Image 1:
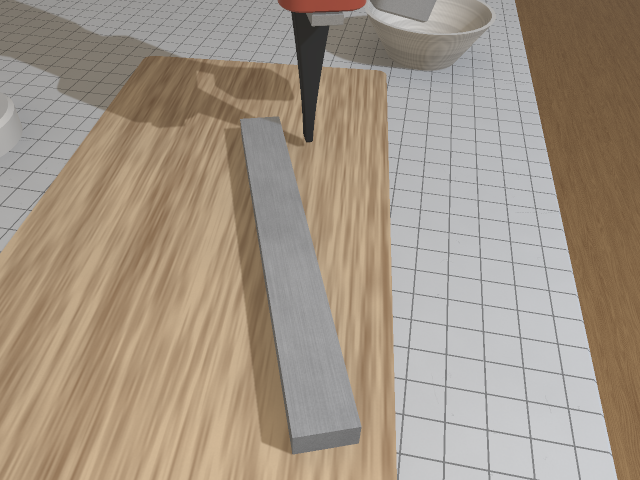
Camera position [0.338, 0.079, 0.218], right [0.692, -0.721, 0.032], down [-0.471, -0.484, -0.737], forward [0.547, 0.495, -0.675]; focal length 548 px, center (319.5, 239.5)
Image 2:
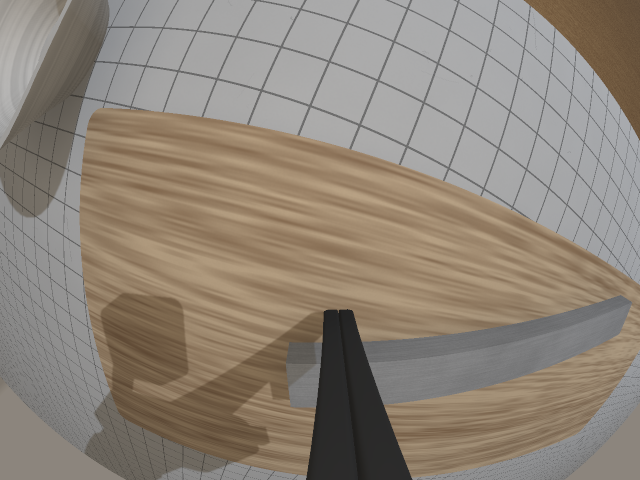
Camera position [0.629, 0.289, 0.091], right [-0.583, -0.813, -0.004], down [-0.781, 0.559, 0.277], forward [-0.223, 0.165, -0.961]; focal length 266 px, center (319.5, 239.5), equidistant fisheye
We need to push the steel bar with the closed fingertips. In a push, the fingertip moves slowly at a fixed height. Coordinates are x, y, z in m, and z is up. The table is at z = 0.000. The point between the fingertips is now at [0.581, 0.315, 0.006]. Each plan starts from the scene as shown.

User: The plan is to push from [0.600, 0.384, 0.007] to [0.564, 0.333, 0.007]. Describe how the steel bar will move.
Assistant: It slides along with almost no turn.

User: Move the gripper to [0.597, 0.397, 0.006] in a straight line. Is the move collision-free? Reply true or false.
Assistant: true

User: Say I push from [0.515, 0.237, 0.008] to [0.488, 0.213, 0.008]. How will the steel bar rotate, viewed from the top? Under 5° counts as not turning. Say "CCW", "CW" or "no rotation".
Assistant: no rotation

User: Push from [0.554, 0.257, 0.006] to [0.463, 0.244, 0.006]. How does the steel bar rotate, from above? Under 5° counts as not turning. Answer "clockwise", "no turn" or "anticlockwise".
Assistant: no turn

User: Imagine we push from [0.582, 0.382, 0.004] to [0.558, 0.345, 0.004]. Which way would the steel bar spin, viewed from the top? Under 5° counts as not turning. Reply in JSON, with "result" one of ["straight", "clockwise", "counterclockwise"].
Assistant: {"result": "straight"}

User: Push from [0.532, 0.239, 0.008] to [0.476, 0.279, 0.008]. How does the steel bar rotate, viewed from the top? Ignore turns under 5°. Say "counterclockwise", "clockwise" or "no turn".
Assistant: counterclockwise

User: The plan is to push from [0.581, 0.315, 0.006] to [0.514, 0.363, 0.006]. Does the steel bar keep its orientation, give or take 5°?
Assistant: No

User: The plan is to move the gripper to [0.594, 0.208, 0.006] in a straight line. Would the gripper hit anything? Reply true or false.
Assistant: false

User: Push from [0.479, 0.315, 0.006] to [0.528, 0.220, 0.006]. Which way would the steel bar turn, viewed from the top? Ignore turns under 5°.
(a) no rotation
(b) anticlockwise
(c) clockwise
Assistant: c

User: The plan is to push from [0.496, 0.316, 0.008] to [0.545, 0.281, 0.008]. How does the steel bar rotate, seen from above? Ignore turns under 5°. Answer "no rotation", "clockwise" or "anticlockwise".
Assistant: clockwise

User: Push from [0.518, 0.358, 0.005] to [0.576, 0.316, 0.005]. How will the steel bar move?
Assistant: It slides, and turns clockwise by about 15° (seen from above).

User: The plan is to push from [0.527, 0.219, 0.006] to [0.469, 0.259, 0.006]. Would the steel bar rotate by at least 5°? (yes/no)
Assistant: yes

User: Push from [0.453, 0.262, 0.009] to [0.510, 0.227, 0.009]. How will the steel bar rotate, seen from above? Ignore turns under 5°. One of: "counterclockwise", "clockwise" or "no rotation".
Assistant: counterclockwise

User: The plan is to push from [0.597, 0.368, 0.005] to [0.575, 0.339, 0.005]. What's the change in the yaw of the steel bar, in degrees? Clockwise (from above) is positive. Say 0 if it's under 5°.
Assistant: 0
